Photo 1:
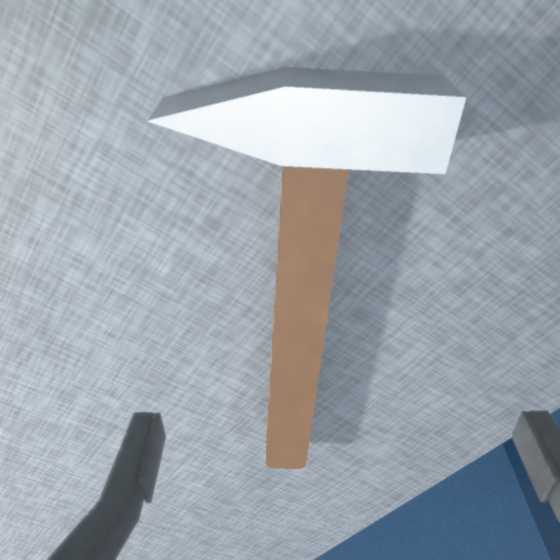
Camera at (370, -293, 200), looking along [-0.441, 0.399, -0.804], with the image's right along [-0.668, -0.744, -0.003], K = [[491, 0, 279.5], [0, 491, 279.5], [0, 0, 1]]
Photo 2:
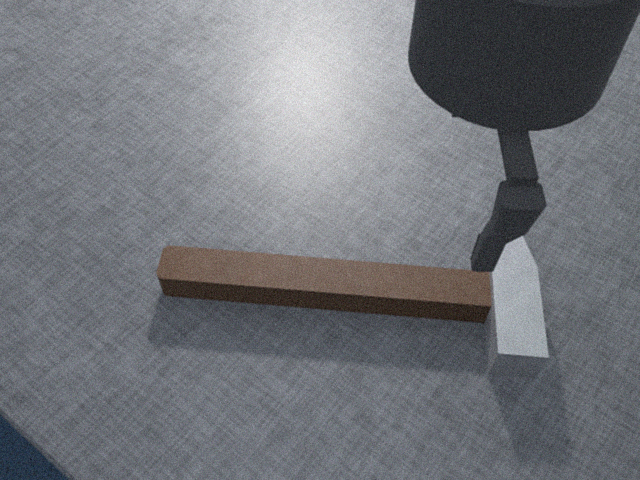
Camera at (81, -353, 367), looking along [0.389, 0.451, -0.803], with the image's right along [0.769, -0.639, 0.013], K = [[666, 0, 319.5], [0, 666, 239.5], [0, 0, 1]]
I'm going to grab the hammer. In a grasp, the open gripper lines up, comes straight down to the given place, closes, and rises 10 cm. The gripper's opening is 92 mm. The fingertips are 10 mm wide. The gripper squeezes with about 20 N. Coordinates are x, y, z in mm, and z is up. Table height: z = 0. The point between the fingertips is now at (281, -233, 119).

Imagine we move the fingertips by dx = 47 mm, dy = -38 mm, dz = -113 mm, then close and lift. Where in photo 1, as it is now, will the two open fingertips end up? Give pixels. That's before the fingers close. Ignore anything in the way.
(190, 73) and (437, 71)

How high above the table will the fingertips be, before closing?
7 mm

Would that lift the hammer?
No
